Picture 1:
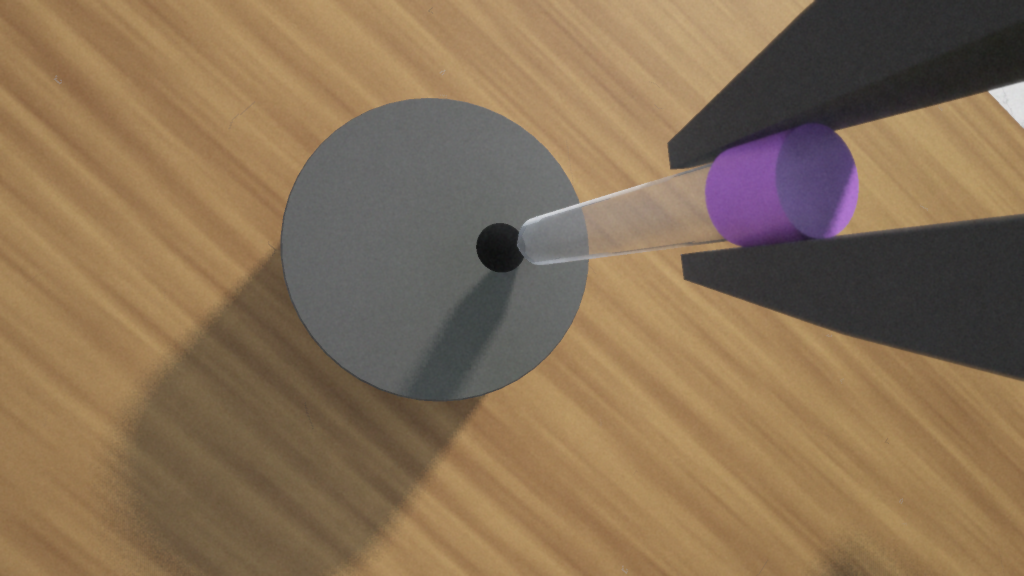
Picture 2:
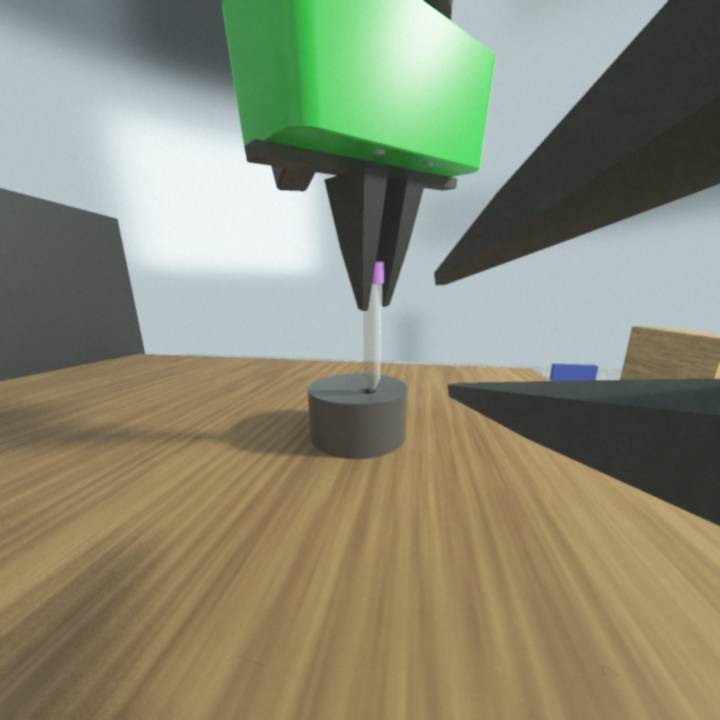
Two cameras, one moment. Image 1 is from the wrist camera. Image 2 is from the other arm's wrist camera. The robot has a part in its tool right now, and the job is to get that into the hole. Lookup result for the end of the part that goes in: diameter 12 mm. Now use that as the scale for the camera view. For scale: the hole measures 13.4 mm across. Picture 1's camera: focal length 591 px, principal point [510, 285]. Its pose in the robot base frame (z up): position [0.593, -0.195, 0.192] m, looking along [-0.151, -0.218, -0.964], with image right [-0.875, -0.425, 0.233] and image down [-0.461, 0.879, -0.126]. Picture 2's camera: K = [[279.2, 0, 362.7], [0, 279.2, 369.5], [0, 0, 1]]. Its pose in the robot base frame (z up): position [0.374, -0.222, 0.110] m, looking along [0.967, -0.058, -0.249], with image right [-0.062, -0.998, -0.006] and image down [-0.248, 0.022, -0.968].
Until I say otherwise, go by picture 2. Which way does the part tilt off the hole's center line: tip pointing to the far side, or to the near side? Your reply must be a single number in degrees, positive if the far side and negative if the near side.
11
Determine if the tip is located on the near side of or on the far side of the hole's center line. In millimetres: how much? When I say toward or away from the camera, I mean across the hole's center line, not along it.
near side, 4 mm
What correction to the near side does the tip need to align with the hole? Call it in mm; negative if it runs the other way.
-4
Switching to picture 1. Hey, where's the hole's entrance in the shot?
[501, 247]
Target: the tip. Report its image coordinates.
[522, 244]
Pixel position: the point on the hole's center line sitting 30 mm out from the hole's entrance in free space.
[531, 221]
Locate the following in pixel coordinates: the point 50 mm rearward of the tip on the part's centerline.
[631, 221]
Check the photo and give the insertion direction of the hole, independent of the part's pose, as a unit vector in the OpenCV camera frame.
[-0.23, 0.13, 0.96]
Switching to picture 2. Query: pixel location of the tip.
[371, 391]
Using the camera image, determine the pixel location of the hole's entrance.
[367, 391]
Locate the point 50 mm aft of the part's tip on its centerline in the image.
[371, 326]
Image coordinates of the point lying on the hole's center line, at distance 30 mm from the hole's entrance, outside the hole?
[366, 352]
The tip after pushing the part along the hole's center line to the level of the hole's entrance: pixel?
[371, 392]
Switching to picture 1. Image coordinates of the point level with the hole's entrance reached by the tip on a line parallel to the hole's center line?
[521, 245]
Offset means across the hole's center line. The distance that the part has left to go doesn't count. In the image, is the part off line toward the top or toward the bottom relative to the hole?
Toward the top
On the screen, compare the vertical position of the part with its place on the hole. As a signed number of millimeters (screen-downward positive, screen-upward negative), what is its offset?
-1 mm
